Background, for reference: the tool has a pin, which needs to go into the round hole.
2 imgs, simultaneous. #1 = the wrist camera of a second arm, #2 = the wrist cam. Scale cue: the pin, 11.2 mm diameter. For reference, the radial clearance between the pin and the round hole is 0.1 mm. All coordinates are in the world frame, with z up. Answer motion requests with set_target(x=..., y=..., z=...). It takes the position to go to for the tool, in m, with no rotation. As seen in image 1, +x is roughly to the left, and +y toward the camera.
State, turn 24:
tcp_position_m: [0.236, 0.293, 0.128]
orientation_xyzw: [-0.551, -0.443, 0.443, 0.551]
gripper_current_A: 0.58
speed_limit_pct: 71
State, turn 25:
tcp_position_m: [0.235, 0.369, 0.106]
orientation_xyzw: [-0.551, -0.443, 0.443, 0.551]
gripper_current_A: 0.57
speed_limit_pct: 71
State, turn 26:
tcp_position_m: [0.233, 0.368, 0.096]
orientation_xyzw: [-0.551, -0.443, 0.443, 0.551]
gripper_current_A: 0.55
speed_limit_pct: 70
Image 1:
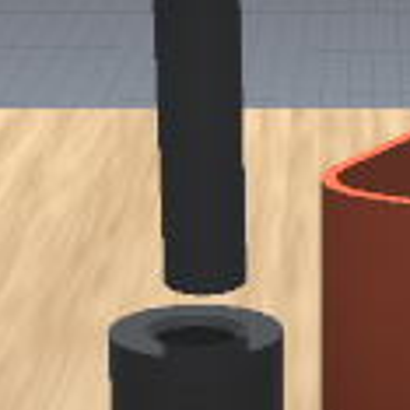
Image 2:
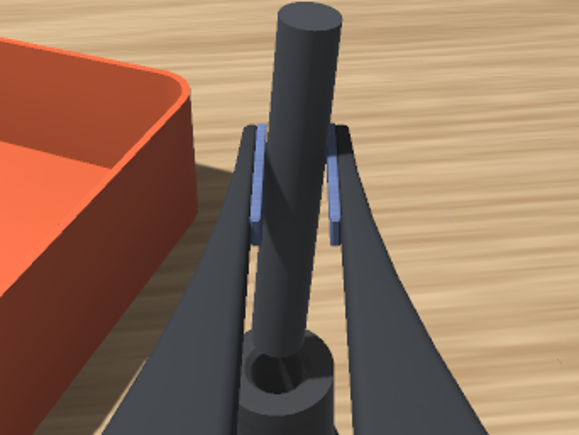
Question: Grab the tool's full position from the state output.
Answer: [0.233, 0.368, 0.096]
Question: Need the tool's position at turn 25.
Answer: [0.235, 0.369, 0.106]
